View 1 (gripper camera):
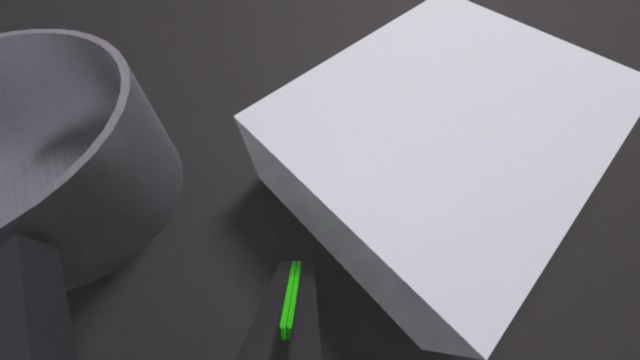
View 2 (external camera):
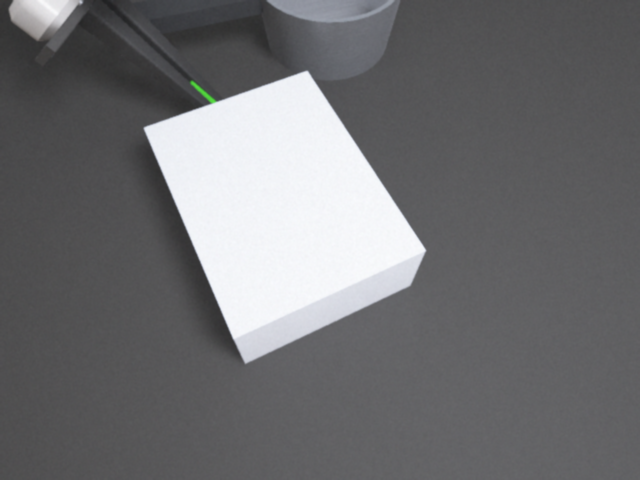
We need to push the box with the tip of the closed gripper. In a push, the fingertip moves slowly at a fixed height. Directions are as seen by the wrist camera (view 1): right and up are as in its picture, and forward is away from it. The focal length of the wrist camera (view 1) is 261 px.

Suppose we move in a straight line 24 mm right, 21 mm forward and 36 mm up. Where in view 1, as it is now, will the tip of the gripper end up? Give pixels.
(344, 184)

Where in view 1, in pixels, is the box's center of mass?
(434, 135)

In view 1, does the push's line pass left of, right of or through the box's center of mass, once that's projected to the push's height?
Left of it

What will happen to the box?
It slides, and turns clockwise by about 5° (seen from above).

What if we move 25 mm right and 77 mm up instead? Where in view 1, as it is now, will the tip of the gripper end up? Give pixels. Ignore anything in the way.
(352, 95)
